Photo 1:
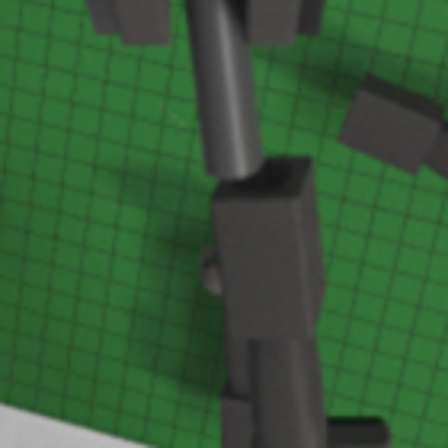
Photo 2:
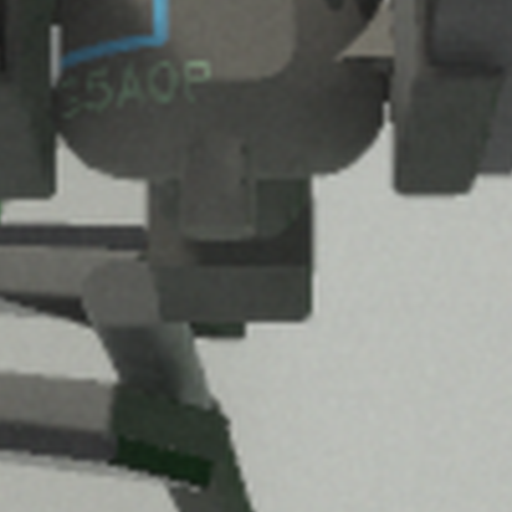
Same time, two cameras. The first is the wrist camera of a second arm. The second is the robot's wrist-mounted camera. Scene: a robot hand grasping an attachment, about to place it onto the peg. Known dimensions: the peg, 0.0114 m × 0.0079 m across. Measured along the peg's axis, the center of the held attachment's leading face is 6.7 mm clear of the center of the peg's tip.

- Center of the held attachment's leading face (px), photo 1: (262, 176)
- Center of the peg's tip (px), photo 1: (234, 164)
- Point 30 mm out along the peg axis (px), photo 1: (255, 355)
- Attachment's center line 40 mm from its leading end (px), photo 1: (288, 404)
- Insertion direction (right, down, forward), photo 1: [-0.11, -0.96, -0.26]
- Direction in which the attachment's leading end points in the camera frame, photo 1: [-0.11, -0.95, -0.29]
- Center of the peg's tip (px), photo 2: (129, 293)
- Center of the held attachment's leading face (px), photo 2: (234, 264)
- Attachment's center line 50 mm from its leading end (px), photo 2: (223, 110)
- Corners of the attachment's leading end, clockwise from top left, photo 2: (159, 208), (309, 206), (311, 322), (158, 323)
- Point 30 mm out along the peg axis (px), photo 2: (97, 215)
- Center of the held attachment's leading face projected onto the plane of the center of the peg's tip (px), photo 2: (238, 280)
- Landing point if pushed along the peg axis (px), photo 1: (258, 134)
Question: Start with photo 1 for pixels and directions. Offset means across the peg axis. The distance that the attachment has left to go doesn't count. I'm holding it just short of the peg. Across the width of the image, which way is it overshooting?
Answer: To the right.
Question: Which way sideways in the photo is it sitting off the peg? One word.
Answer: right
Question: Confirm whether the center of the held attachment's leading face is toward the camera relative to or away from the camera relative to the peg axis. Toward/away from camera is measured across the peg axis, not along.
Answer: Away
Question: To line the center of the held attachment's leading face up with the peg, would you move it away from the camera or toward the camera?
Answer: Toward
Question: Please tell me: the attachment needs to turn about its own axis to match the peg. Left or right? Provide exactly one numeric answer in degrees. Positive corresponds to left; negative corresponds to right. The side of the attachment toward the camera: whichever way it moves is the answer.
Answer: -1
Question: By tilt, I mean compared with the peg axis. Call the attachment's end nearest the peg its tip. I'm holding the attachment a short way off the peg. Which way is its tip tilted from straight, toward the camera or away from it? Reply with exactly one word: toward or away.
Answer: toward
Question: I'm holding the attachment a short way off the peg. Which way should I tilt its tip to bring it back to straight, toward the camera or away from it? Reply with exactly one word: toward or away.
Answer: away
